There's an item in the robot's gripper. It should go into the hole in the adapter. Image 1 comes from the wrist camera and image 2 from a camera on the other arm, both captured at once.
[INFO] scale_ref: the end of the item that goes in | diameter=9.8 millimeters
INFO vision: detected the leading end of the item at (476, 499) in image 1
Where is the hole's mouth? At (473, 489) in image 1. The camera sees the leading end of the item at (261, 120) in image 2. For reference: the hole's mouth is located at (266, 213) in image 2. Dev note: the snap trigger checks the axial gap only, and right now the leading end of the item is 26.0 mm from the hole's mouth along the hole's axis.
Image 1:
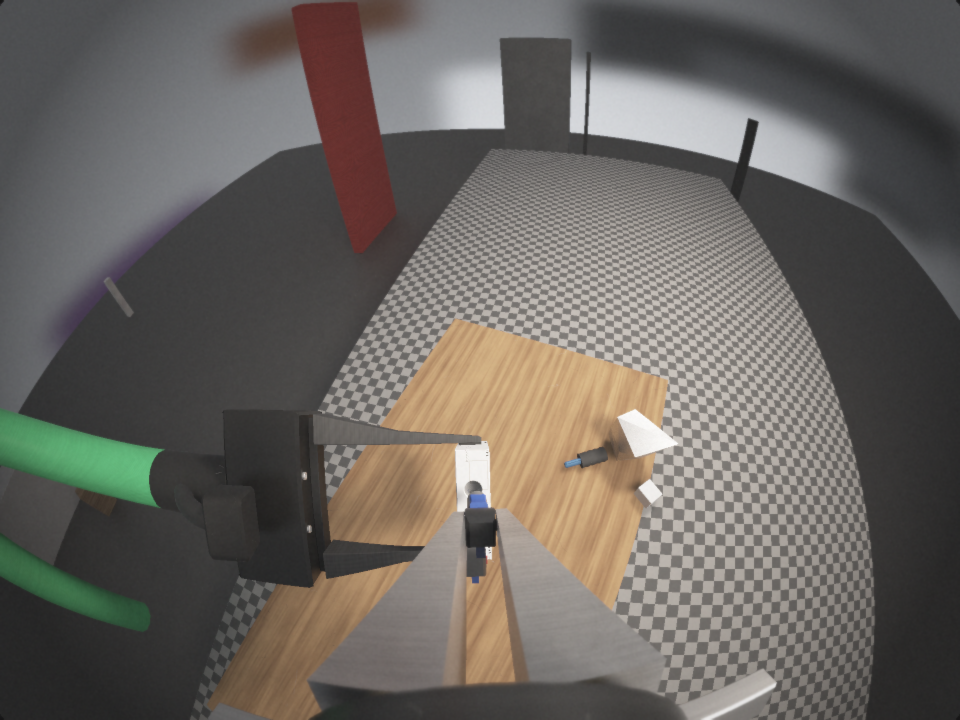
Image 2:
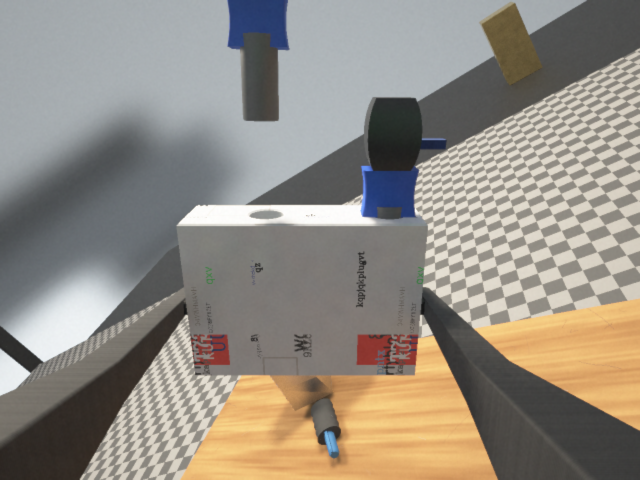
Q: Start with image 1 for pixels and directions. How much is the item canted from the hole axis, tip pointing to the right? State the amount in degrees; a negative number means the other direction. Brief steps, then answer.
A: Tip at (476, 499)
50 mm back along its center line: (481, 535)
If it were straight, that would be at (476, 533)
The difference has a component of 4.6 px to the right
At about 2.71 px/mm, that's 4.6 / 2.71 = 1.7 mm
Its back end leans asin(1.7 / 50) = 2° that way, so its tip points to the left
=> -2
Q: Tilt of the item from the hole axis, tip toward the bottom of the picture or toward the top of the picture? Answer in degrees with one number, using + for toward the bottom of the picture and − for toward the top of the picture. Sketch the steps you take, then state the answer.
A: Tip at (476, 499)
50 mm back along its center line: (481, 535)
If it were straight, that would be at (476, 533)
The difference has a component of 2.2 px toward the bottom of the picture
At about 2.45 px/mm, that's 2.2 / 2.45 = 0.9 mm
Its back end leans asin(0.9 / 50) = 1° that way, so its tip points toward the top of the picture
=> -1
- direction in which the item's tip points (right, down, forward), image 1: [-0.04, 0.10, 0.99]
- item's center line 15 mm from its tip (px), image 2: (259, 61)
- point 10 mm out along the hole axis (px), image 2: (264, 179)
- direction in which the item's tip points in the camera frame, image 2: [-0.02, 0.95, 0.32]
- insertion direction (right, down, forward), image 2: [0.00, 0.94, 0.35]
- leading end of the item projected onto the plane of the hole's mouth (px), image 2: (265, 211)
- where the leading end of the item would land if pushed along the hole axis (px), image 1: (476, 488)
